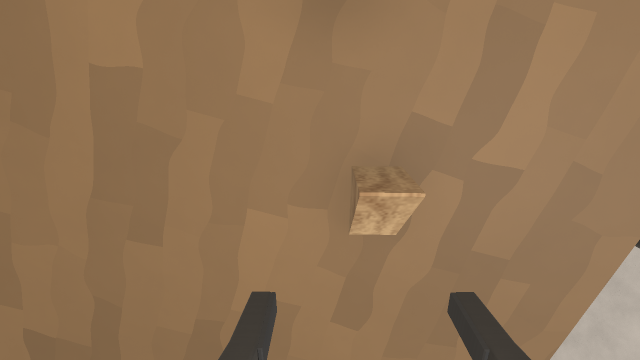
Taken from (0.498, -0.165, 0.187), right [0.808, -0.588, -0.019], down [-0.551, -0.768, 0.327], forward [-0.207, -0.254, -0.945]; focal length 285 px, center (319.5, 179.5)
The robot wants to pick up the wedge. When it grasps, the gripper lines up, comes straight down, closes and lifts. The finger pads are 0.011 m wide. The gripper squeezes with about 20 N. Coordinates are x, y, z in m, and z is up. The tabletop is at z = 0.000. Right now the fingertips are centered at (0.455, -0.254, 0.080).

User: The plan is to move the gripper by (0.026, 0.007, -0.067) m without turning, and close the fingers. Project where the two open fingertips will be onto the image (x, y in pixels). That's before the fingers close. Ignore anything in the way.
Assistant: (316, 203) and (437, 202)

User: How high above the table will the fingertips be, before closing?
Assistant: 0.013 m

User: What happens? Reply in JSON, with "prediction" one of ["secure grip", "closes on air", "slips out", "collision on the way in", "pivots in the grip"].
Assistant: {"prediction": "secure grip"}
